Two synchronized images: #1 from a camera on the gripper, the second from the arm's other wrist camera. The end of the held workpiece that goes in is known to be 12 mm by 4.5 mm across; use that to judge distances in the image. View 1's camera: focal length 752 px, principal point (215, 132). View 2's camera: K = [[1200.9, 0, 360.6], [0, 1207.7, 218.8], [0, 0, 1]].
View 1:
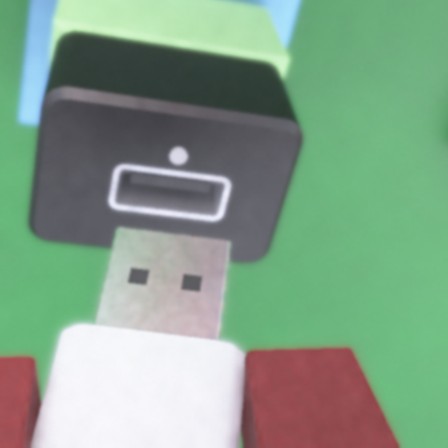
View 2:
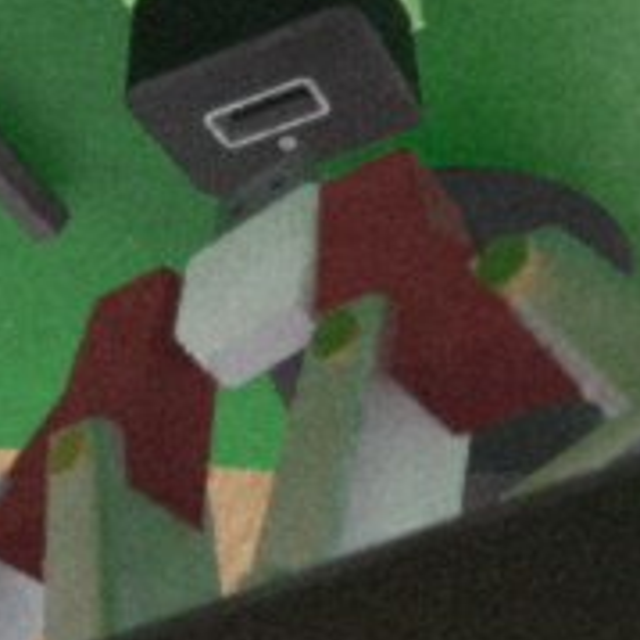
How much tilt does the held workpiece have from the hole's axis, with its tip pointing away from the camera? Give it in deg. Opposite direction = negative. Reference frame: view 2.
21
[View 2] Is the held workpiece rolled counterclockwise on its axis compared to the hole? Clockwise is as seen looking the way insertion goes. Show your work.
Across its tip, its midline runs from (229, 214) to (315, 158)
Matched to the hole, that would run from (224, 208) to (320, 165)
So it's rolled about 9° counterclockwise
=> yes
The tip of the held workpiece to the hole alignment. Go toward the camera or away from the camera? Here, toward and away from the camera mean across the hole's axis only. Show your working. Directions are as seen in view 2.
View 2: tip at (271, 186), hole at (266, 113)
View 1: tip at (173, 244), hole at (170, 193)
Let g be the gap along the axis, d the offset away from view 2's camera, and s the offset to the right in view 2
s ≈ 0.5 mm
In view 2 it looks 8.0 mm out along the axis: 0.72 g + 0.7 d = 8.0
In view 1 it looks 5.4 mm out along the axis: 0.57 g - 0.62 d - 0.54 s = 5.4
Solving: g = 10.6 mm, d = 0.6 mm
=> toward
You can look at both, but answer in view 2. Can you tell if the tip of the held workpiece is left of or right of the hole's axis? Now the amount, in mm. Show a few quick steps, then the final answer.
Tip at (271, 186), hole at (266, 113)
Gap along the axis ≈ 10.6 mm
Pushed straight in, it lands at (270, 117)
Its miss has a component of 4.0 px right
Scale that way ≈ 8.62 px/mm
Offset = 4.0 / 8.62 = 0.5 mm
=> 0.5 mm right
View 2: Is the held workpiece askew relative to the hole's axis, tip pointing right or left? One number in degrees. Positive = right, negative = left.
2
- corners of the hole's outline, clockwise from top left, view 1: (119, 168), (226, 181), (217, 216), (113, 204)
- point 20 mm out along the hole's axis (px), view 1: (177, 312)
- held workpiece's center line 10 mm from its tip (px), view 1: (158, 330)
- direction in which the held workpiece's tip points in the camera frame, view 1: [0.11, -0.73, 0.67]
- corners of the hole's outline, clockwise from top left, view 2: (208, 117), (305, 80), (325, 109), (230, 144)
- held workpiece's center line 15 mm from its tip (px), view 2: (267, 258)
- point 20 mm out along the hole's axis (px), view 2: (268, 250)
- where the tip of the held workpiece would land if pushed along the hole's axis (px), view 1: (170, 187)
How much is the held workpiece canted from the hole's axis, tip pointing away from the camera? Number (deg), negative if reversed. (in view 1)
-17
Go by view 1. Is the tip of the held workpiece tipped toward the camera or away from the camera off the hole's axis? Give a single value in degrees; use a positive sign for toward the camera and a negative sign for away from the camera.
17
